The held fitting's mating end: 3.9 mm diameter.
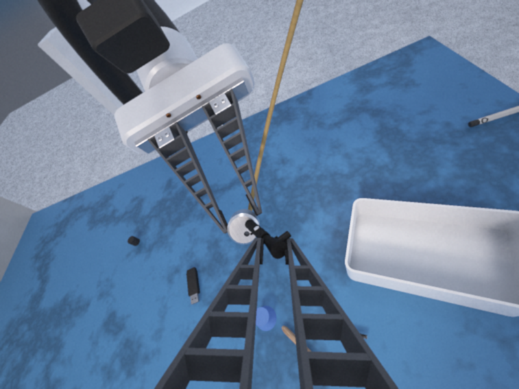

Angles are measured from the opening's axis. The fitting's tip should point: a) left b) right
b

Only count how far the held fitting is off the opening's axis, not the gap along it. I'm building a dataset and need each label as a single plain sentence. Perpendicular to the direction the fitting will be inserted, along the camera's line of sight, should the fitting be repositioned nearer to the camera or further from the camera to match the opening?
It should be repositioned further from the camera.

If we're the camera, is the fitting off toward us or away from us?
toward us

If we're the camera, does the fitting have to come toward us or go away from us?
away from us
